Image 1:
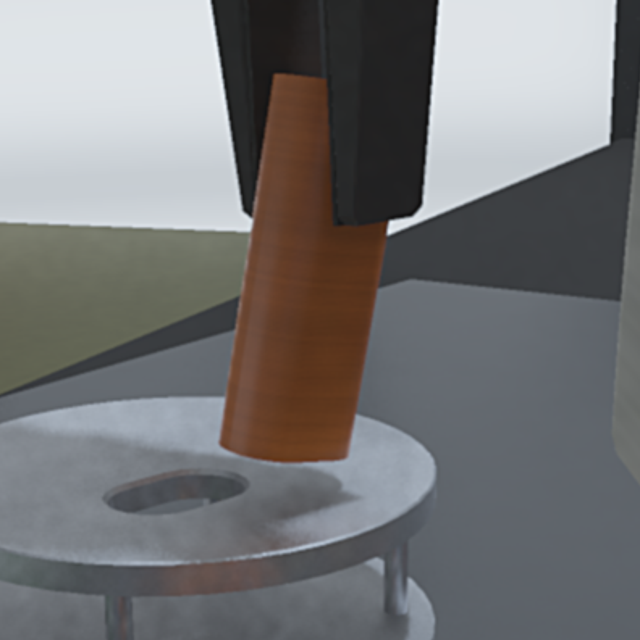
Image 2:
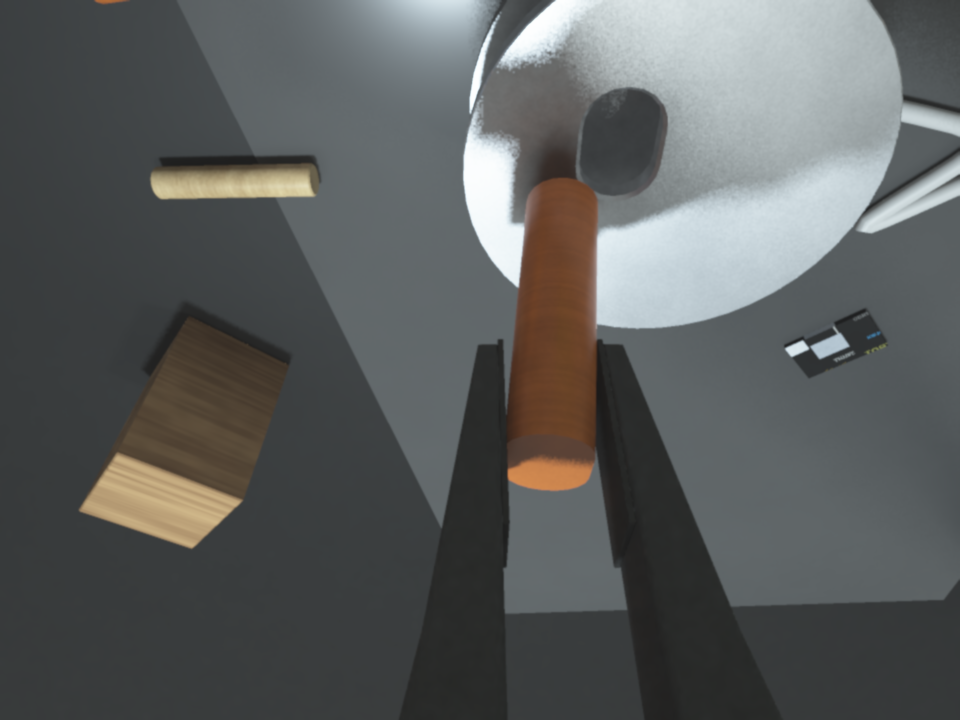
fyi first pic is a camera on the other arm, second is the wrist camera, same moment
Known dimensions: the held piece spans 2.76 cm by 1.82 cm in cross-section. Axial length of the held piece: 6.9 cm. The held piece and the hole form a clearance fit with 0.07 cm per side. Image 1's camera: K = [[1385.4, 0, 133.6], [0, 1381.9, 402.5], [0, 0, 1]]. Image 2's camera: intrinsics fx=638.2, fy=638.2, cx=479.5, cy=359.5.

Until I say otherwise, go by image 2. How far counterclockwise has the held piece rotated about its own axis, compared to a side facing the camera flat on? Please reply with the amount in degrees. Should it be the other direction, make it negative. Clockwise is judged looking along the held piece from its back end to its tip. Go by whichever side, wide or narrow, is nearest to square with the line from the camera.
-3.0
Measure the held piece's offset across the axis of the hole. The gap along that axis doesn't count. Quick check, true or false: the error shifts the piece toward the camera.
False
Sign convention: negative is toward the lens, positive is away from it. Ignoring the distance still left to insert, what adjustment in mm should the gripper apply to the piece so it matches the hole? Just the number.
-12.2
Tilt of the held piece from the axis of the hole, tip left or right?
Right
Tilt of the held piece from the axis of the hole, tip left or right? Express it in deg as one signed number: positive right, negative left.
5.6
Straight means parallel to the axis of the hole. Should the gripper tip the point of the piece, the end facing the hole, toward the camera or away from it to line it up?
Away from it
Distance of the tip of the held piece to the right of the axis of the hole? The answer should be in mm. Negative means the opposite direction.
-17.3
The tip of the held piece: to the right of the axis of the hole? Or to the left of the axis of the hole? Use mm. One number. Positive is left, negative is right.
17.3
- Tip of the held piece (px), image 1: (284, 449)
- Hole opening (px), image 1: (176, 490)
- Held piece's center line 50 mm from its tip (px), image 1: (326, 190)
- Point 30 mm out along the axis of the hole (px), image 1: (170, 342)
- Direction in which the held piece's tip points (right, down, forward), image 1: [-0.13, 0.97, 0.21]
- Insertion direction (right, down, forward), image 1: [0.05, 0.96, 0.26]
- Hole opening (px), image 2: (620, 148)
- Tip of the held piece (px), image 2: (560, 219)
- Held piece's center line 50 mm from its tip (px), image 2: (551, 382)
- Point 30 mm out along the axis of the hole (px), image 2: (634, 217)
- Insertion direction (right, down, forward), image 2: [0.05, -0.73, 0.68]
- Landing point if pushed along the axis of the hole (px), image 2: (559, 201)
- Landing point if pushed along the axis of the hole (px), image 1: (284, 490)
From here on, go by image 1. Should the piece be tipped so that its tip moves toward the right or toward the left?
Its tip should move toward the right.
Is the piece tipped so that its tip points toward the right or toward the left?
Its tip points toward the left.
